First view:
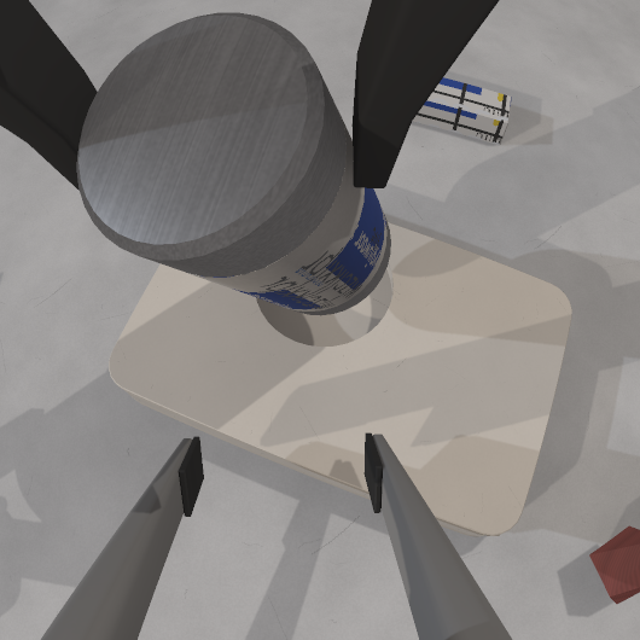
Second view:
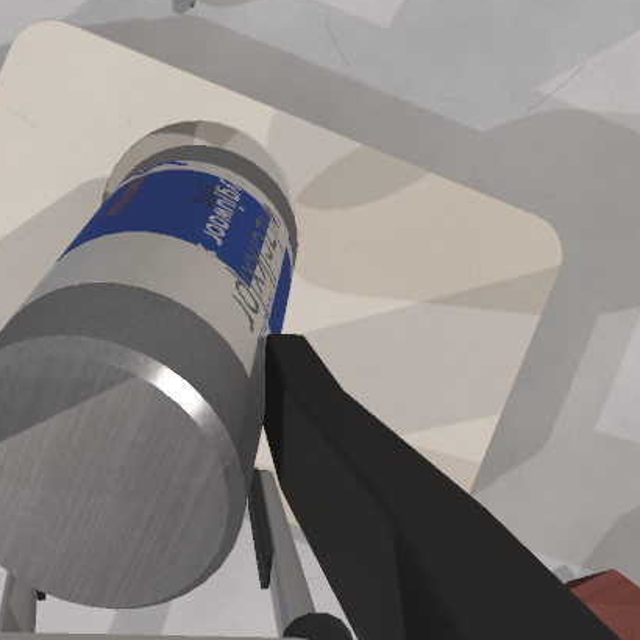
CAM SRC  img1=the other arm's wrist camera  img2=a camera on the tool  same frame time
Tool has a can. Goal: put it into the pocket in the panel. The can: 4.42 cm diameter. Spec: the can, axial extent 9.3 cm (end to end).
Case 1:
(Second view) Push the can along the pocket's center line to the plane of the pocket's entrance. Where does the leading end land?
(195,228)
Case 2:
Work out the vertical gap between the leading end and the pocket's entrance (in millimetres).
28.7 mm
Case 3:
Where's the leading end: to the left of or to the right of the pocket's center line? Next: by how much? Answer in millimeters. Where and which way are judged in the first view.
left, 0.6 mm
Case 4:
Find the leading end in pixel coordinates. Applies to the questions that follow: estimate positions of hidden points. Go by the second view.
(201,234)
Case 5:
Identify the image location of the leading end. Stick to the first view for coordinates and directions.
(321,246)
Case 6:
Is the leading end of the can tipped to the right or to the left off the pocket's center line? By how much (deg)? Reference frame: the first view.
right, 13°
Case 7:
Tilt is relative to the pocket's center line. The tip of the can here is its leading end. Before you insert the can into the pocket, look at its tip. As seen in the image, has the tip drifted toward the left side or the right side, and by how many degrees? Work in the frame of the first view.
The right side, 13 degrees
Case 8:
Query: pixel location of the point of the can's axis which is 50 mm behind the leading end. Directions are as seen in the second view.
(153,337)
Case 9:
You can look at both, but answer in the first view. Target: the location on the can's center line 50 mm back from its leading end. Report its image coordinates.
(270,199)
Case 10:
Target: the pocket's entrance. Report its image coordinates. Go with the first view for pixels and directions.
(324,281)
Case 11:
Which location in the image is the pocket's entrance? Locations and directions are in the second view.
(197,217)
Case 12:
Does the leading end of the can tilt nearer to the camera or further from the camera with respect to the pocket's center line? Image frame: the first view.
further
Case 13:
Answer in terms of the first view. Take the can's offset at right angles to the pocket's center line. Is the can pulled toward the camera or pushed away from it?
pulled
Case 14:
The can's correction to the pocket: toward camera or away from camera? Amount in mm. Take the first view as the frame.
Away from camera, 2.7 mm.
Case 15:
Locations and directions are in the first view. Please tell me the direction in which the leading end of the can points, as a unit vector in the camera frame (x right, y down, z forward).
[0.25, 0.01, 0.97]
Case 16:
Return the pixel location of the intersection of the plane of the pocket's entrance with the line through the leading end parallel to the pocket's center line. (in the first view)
(322,288)
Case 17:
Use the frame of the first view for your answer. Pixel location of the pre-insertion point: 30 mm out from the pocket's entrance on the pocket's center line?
(323,237)
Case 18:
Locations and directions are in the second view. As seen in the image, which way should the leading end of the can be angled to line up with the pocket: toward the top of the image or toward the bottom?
bottom
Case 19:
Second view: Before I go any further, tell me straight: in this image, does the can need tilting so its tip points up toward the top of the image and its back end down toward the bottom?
No
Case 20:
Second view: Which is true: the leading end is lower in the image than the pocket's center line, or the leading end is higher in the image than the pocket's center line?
lower
